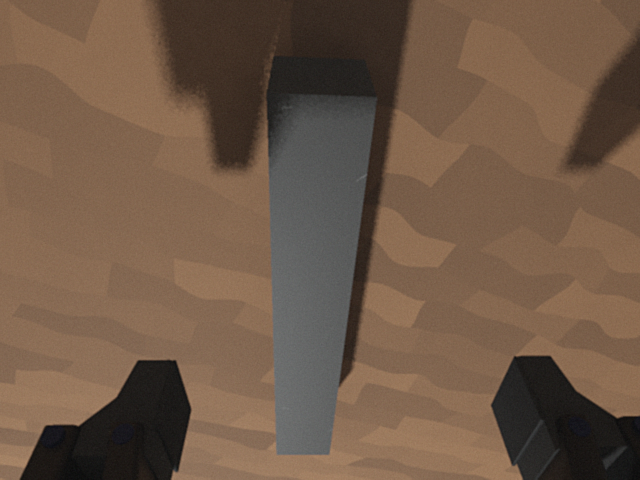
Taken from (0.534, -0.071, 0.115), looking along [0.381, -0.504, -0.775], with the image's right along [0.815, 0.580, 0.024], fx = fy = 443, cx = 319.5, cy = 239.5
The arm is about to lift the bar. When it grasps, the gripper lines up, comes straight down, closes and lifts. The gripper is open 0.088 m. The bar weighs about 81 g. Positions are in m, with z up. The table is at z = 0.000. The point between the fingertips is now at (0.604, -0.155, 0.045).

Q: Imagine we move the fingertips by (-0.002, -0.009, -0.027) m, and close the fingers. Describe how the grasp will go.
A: It's held firmly, and lifts cleanly.

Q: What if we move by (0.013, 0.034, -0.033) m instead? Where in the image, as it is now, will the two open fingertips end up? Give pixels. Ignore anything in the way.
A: (294, 249) and (578, 248)

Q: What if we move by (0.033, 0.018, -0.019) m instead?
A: (320, 336) and (593, 334)
